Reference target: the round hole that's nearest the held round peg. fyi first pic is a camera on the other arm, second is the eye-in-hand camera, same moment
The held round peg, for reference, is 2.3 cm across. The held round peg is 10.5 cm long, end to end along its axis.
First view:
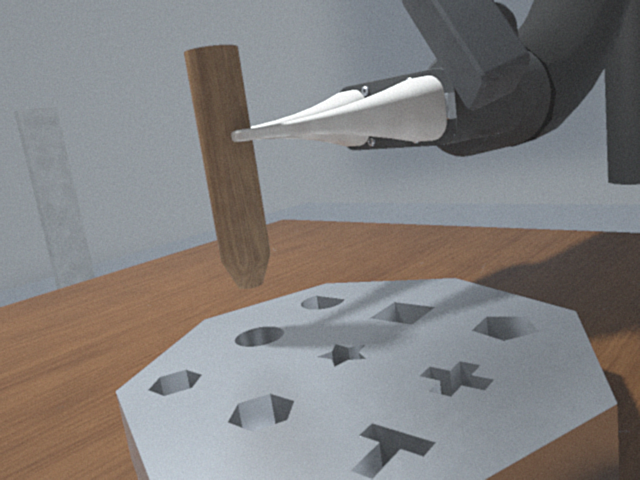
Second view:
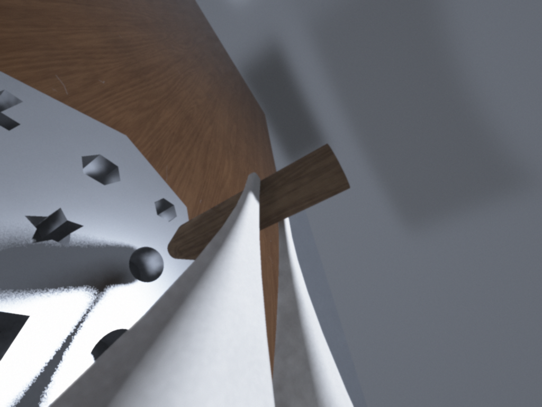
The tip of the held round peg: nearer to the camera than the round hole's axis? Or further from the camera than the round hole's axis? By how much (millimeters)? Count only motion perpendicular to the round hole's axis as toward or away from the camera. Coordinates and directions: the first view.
0.0 mm
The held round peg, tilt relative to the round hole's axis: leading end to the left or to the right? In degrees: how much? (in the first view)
0°
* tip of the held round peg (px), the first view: [250, 284]
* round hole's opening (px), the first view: [259, 336]
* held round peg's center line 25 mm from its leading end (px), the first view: [241, 232]
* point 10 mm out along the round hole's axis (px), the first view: [256, 316]
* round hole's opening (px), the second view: [147, 263]
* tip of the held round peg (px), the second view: [175, 249]
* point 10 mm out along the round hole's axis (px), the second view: [158, 258]
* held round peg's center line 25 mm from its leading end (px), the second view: [206, 233]
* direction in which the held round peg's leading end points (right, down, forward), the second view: [-0.85, 0.44, 0.29]
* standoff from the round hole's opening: 25.4 mm
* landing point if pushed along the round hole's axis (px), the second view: [147, 263]
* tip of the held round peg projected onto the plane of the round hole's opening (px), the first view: [259, 336]
